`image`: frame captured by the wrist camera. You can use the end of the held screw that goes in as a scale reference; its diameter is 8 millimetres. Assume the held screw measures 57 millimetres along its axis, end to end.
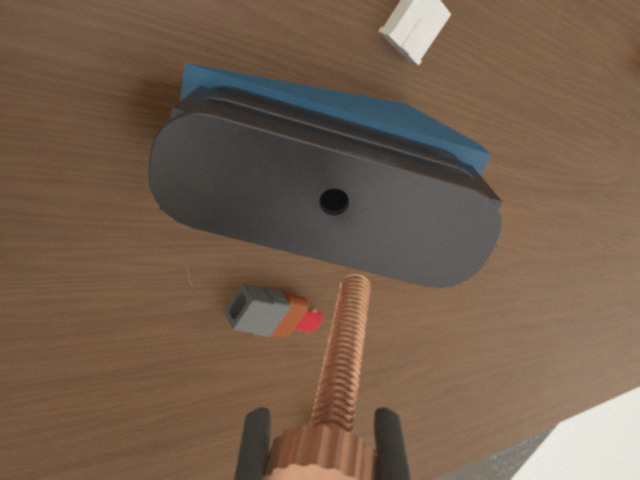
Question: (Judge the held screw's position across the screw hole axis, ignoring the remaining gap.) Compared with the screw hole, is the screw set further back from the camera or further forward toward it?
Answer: Further back

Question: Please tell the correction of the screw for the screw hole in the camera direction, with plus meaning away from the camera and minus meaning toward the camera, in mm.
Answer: -14 mm

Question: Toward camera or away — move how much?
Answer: 14 mm toward the camera.

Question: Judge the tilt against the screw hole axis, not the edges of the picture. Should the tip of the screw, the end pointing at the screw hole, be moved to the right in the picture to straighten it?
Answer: No

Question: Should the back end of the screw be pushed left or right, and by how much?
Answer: Right, 10°

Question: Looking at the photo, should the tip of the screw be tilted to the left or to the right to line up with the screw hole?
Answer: To the left.

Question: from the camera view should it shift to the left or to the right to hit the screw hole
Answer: to the left

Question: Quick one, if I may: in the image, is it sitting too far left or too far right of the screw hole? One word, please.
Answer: right

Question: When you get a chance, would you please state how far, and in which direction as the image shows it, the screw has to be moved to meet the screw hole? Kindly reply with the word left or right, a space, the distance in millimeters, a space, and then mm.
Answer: left 4 mm
